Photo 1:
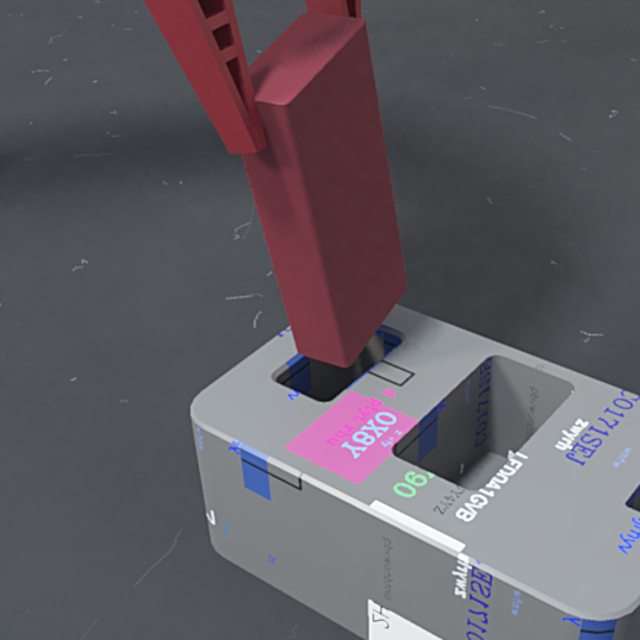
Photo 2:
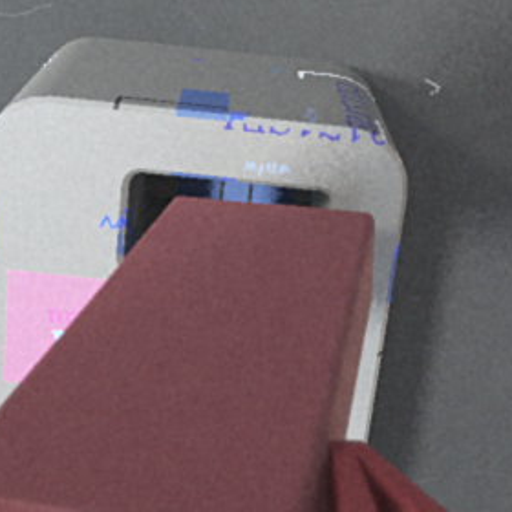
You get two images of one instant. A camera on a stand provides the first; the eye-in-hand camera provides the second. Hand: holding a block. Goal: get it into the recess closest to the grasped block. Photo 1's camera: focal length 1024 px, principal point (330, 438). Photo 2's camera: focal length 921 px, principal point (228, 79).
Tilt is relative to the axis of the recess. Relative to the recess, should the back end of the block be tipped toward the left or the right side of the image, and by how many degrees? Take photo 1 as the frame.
Toward the right side, 8 degrees

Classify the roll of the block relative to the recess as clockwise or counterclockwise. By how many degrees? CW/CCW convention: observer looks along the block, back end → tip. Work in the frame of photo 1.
6 deg counterclockwise

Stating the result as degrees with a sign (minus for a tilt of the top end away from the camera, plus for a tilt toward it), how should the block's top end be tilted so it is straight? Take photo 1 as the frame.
-9°

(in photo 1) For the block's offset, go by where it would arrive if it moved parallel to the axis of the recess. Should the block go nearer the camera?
Yes

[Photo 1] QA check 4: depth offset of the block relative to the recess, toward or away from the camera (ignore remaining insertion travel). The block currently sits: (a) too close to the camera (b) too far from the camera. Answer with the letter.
b
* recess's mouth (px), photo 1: (339, 356)
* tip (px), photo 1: (353, 318)
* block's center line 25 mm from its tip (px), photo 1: (339, 255)
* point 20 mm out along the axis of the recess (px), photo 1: (337, 300)
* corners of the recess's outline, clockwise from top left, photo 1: (271, 377), (352, 315), (405, 336), (326, 402)
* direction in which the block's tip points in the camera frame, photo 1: [0.17, 0.64, 0.75]
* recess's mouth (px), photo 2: (226, 232)
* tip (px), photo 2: (270, 250)
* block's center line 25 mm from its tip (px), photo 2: (242, 310)
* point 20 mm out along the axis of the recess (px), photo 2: (222, 279)
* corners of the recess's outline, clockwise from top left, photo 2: (128, 172), (334, 194), (320, 290), (121, 269)
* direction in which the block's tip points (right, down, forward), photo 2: [0.23, -0.21, 0.95]
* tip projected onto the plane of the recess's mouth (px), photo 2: (270, 232)
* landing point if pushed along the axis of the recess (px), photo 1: (353, 341)

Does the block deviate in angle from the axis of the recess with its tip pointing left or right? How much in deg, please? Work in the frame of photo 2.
12 deg right

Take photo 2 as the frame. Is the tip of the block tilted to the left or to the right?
The tip is tilted to the right.
